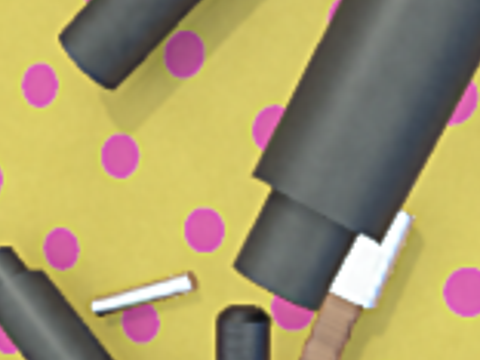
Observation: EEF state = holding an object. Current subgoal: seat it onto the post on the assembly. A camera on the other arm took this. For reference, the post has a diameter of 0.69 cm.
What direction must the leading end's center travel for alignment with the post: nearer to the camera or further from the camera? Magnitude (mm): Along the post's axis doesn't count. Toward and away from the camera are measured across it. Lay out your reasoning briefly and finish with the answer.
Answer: Leading end at (275, 289), post at (244, 308)
Gap along the axis ≈ 2.7 mm
Pushed straight on, it lands at (274, 310)
Its miss has a component of 1.4 px nearer to the camera
Scale that way ≈ 1.86 px/mm
Offset = 1.4 / 1.86 = 0.8 mm
Answer: 0.8 mm further
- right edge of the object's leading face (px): (318, 312)
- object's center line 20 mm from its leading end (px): (353, 141)
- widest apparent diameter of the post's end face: 38 px
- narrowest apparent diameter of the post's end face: 9 px
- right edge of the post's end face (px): (263, 309)
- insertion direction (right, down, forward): [-0.05, 0.95, 0.30]
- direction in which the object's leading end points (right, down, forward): [-0.47, 0.87, 0.17]
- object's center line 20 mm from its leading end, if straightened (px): (281, 120)
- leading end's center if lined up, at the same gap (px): (244, 287)
